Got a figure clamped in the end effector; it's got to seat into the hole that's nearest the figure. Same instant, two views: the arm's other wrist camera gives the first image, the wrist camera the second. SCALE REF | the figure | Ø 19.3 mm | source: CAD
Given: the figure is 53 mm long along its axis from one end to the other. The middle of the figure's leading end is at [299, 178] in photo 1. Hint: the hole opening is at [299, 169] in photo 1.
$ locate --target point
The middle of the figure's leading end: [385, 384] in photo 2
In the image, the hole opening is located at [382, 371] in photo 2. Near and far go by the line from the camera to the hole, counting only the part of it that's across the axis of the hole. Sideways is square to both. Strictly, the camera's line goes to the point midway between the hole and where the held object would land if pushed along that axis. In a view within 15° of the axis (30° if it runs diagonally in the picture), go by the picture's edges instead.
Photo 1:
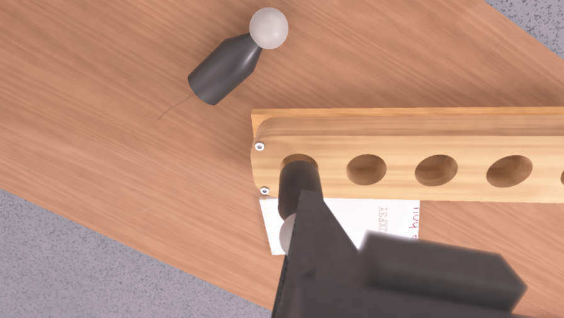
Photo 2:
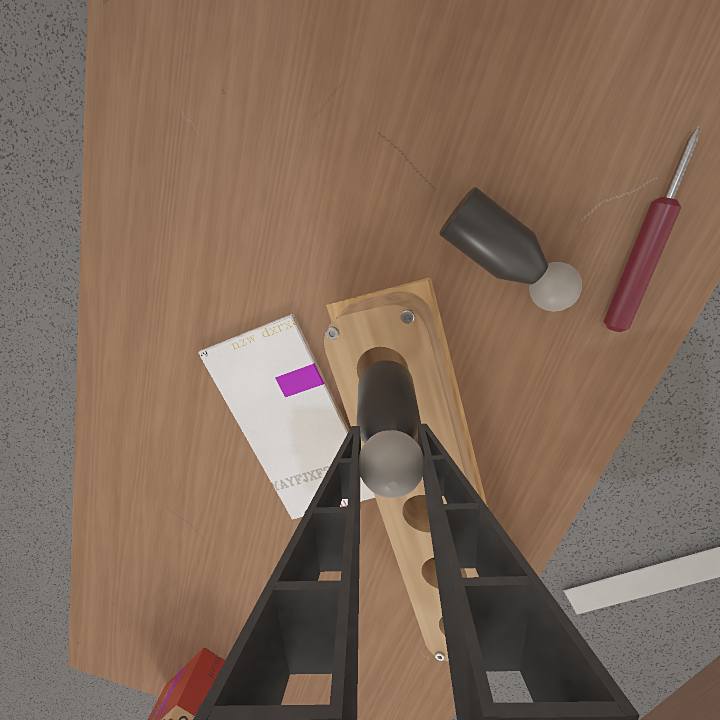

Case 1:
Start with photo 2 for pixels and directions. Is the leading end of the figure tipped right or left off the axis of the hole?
Left
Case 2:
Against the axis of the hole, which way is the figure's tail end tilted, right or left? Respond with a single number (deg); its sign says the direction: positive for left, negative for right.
-12.2
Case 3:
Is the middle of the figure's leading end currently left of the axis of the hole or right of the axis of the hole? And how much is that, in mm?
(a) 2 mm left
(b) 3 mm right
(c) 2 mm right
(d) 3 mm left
b
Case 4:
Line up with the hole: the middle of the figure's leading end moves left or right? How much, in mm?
3 mm left
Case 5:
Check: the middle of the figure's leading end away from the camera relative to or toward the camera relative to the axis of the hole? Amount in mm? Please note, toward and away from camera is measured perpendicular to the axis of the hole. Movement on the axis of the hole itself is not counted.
1 mm toward
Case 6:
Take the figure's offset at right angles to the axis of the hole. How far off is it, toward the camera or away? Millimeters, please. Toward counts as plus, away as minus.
+1 mm
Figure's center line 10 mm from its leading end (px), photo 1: [300, 188]
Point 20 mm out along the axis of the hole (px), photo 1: [296, 196]
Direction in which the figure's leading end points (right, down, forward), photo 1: [0.02, -0.42, 0.91]
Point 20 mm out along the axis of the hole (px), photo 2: [371, 396]
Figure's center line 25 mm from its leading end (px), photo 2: [388, 423]
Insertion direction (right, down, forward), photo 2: [0.24, -0.39, 0.89]
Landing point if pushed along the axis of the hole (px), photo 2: [391, 371]
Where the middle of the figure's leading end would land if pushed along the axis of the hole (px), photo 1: [300, 164]
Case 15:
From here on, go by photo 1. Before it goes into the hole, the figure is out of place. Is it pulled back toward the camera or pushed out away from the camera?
Pulled back
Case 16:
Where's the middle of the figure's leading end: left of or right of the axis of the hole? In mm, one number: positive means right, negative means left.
1
